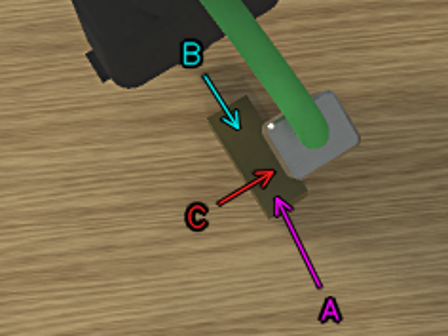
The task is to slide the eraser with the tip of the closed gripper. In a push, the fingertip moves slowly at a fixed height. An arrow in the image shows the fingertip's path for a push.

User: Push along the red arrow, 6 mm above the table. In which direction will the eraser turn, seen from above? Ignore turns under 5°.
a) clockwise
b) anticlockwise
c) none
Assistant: b
